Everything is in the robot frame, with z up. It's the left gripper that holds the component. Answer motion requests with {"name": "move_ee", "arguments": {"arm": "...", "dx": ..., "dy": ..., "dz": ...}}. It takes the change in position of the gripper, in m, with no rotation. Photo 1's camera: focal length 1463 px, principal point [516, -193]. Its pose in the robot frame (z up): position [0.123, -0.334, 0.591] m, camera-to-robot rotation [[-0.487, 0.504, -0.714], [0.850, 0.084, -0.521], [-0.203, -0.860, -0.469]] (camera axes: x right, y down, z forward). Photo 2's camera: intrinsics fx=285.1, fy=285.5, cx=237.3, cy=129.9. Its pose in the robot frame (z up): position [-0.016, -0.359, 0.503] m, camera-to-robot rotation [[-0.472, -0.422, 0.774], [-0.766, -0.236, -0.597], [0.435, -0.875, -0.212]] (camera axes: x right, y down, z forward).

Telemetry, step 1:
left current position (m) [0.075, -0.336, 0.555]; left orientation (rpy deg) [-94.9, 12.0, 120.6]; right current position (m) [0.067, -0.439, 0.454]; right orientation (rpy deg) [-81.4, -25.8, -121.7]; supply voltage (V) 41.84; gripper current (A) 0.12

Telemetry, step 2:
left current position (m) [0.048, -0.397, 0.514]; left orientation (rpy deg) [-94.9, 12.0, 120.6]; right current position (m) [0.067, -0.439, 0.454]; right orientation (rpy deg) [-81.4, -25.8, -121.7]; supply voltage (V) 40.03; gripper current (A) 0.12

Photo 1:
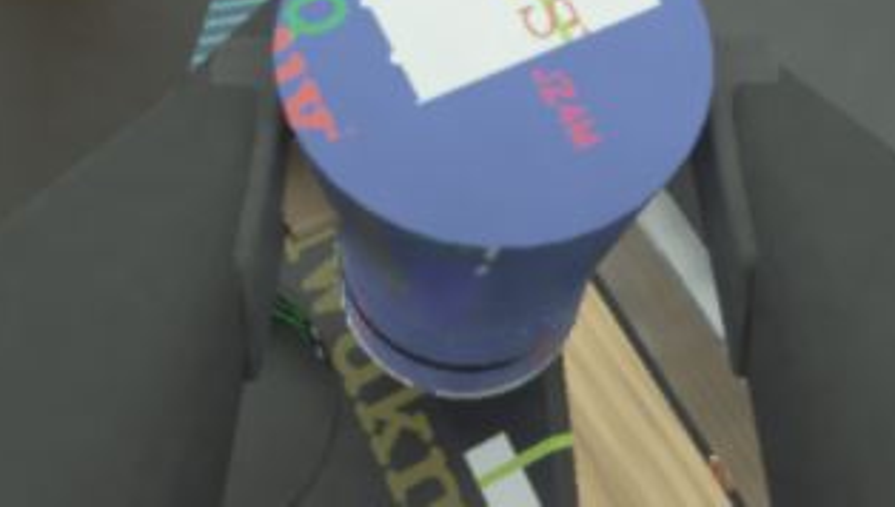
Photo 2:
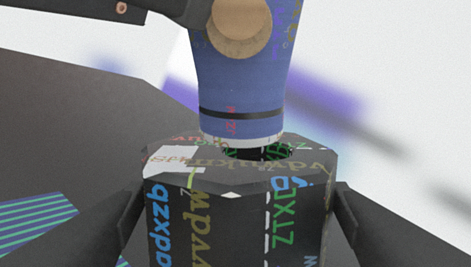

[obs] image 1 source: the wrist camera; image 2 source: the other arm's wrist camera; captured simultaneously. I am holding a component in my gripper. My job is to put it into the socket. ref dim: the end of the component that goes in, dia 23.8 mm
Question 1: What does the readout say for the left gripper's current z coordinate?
0.514
